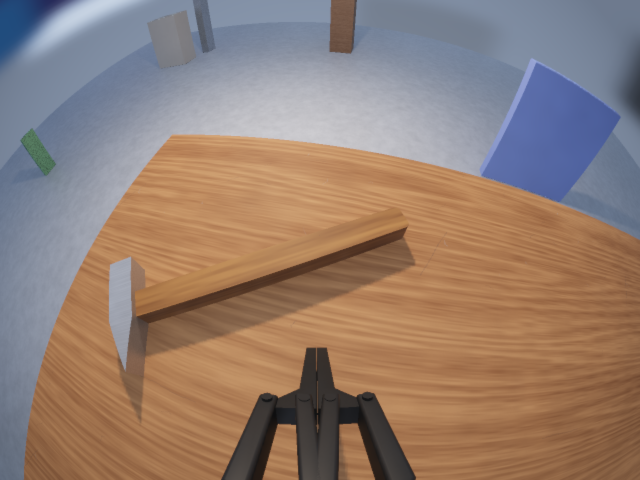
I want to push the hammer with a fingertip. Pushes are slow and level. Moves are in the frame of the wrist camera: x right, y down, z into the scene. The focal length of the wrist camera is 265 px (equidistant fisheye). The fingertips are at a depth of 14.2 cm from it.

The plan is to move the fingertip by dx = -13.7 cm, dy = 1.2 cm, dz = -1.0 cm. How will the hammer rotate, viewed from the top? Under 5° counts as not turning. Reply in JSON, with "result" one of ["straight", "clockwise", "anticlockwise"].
{"result": "clockwise"}

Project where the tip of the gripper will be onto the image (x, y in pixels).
(117, 353)

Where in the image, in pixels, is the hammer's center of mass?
(144, 301)

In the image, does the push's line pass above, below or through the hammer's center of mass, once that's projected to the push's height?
Below it

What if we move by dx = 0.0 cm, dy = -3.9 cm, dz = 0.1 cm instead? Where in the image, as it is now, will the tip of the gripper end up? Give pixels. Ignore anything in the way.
(316, 288)
